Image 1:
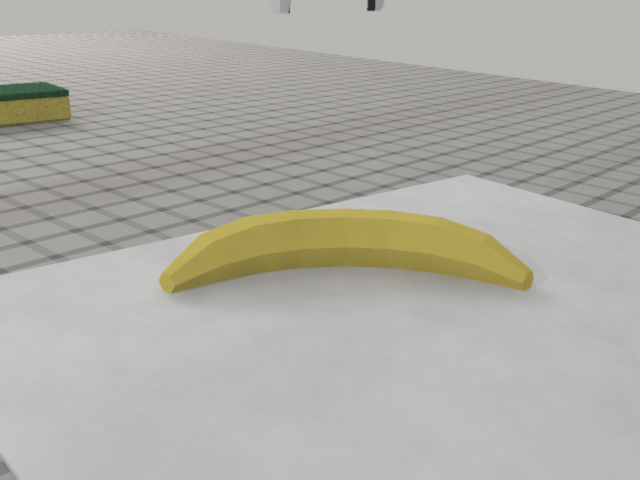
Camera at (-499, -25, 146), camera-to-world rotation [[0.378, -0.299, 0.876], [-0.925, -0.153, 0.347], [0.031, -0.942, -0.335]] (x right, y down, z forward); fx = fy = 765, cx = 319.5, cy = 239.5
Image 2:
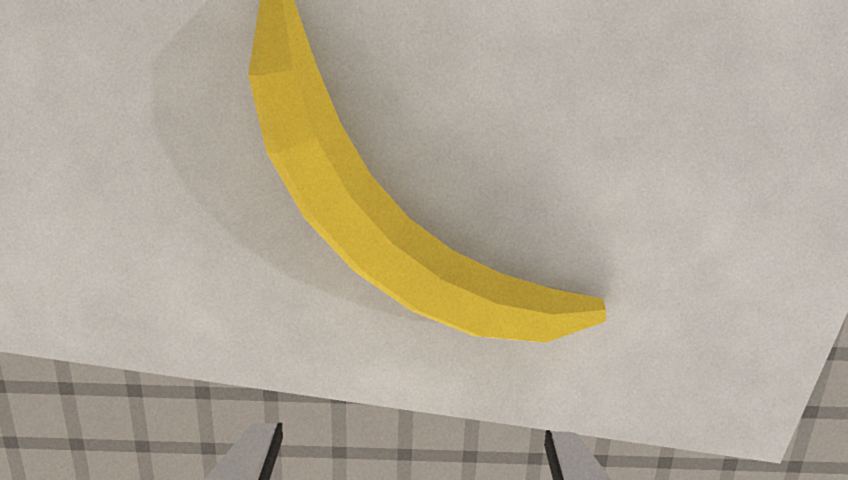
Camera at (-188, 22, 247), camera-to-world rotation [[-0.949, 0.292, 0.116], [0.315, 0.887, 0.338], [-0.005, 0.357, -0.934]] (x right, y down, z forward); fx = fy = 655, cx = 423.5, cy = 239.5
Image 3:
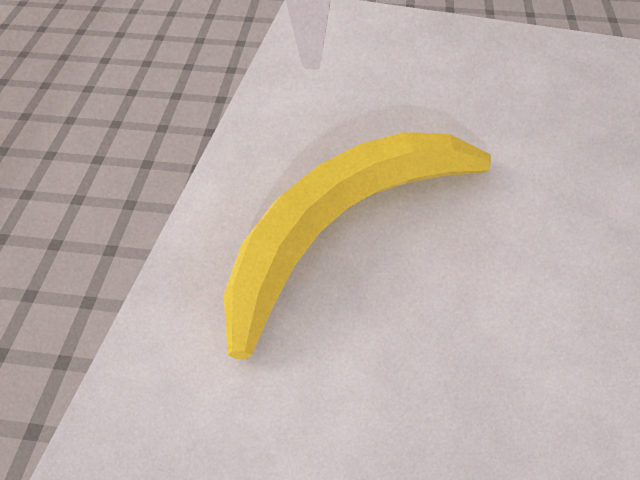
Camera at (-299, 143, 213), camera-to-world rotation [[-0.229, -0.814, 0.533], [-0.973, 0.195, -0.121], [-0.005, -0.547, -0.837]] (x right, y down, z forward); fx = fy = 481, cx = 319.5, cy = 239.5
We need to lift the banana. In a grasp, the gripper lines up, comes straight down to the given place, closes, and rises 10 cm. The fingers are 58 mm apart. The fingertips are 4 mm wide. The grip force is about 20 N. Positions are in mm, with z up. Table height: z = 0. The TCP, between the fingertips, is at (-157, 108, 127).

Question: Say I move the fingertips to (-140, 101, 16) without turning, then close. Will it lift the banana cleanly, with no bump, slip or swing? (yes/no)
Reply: no
